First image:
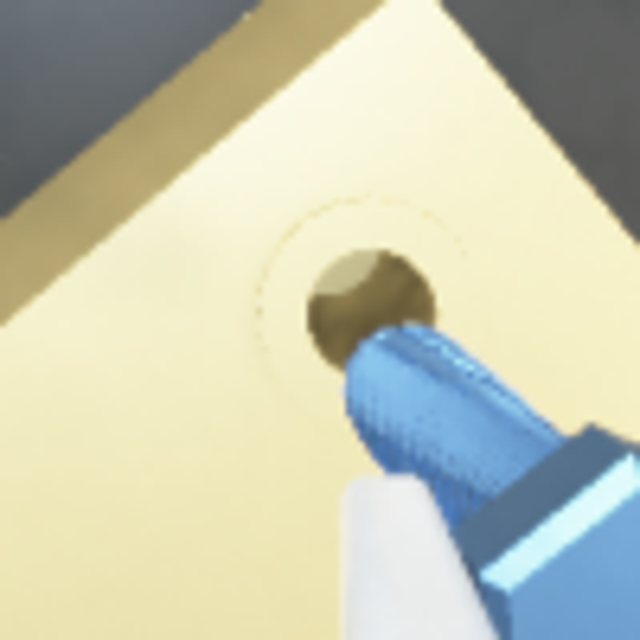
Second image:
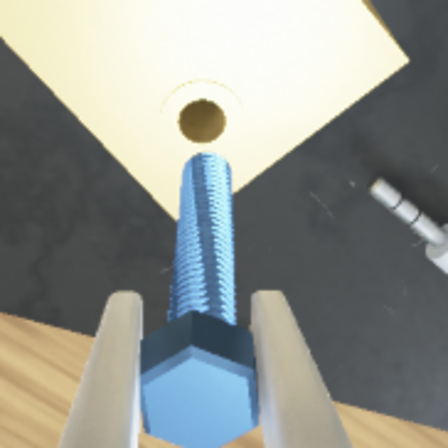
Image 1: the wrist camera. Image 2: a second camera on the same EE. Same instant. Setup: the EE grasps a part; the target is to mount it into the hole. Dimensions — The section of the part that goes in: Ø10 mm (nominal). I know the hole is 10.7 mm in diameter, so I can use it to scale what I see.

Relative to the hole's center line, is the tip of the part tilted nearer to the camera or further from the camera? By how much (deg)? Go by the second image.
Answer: 1 degree nearer
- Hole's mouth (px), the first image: x=372, y=314
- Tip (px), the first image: x=410, y=392
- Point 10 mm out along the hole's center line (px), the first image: x=386, y=338
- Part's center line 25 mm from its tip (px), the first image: x=479, y=466
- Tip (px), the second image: x=207, y=173
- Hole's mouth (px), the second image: x=202, y=121
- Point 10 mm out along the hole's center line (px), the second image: x=203, y=139
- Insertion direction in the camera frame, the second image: [-0.02, -0.35, 0.94]
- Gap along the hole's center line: 27.5 mm
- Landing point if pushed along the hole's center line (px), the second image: x=203, y=118
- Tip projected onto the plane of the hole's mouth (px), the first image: x=369, y=322
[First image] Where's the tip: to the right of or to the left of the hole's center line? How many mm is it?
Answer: 0.3 mm left
